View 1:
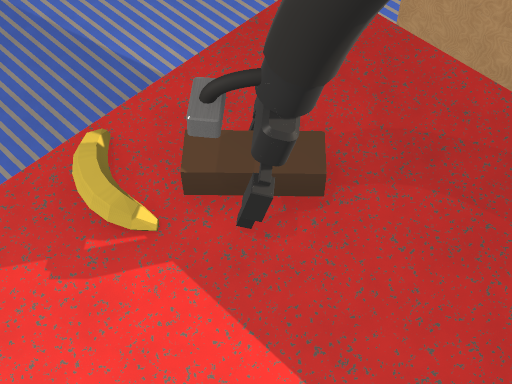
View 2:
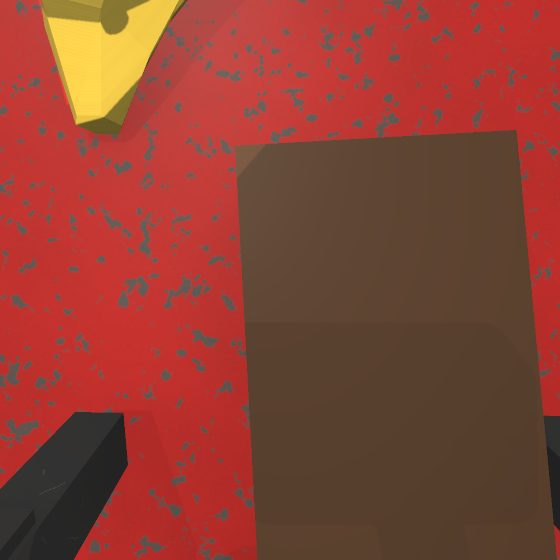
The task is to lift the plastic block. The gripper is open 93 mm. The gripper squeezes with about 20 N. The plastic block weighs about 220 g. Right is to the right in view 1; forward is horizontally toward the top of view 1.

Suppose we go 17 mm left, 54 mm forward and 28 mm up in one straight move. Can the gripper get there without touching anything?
No
